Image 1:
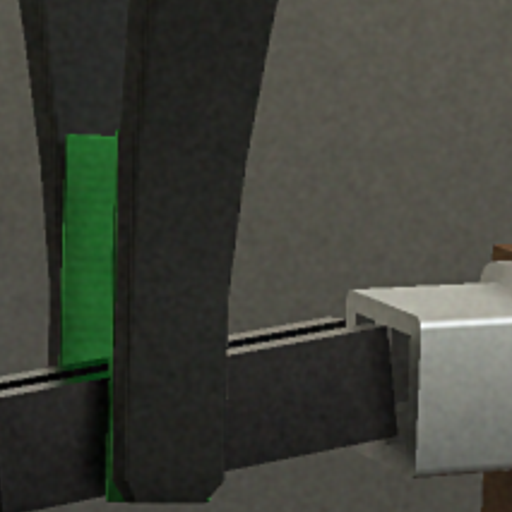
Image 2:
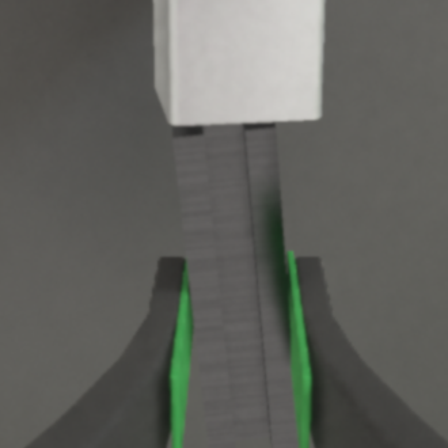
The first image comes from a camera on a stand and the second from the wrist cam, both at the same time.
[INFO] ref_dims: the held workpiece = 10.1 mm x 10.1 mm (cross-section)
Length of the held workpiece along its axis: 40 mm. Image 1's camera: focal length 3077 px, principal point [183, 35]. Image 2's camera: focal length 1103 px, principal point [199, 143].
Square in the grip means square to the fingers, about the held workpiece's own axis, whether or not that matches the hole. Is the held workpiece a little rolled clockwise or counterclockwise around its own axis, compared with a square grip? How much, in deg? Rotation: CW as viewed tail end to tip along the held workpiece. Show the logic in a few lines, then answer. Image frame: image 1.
Across its tip, its midline runs from [357, 321] to [367, 430]
Square in the fingers, that would run from [355, 321] to [369, 430]
So it's rolled about 4° clockwise
Final answer: clockwise, 4°
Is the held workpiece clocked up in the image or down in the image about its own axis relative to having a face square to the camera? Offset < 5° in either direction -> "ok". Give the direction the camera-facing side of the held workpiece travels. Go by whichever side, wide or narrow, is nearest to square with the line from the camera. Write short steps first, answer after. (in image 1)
Across its tip, its midline runs from [357, 321] to [367, 430]
Square to the camera, that would run from [351, 321] to [373, 430]
So it's rolled about 11° down in the image
Final answer: down
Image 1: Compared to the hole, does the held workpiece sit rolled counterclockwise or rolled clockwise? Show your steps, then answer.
Across its tip, its midline runs from [357, 321] to [367, 430]
Matched to the hole, that would run from [360, 322] to [364, 429]
So it's rolled about 6° counterclockwise
Final answer: counterclockwise
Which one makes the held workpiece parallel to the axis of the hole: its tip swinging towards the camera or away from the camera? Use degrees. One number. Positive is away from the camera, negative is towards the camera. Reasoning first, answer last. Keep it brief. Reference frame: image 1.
If it were straight, the held workpiece would be seen about 63° from end-on
It's seen about 59° from end-on
Its tail end leans 63 - 59 = 4° towards the camera, so its tip points away from the camera
Final answer: -4
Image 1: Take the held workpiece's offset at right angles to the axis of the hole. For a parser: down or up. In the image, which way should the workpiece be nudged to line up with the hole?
down
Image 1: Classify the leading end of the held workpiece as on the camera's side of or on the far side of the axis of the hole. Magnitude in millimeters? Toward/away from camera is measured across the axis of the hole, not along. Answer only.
far side, 1.3 mm
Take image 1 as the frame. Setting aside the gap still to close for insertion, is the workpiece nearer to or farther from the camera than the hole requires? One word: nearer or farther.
farther
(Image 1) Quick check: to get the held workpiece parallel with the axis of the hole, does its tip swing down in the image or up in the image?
down
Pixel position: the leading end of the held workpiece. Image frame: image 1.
[362, 375]
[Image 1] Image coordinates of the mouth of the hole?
[380, 382]
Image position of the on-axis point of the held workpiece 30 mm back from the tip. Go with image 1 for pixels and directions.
[73, 431]
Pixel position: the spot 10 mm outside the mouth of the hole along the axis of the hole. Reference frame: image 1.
[281, 388]
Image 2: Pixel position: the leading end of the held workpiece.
[221, 113]
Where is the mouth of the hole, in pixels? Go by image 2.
[234, 100]
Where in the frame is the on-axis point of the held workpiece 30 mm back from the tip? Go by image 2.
[244, 357]
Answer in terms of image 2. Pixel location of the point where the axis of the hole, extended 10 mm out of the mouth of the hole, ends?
[233, 192]
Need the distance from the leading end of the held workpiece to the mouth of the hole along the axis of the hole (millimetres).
1.1 mm
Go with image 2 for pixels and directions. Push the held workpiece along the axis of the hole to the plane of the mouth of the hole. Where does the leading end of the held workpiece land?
[221, 102]
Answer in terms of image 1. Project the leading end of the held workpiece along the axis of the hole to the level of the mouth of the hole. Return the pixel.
[373, 375]
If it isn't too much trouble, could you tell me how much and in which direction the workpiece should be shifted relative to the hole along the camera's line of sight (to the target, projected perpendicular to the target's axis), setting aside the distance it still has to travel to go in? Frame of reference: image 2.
0.6 mm away from the camera
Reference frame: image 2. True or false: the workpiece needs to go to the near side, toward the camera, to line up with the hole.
False
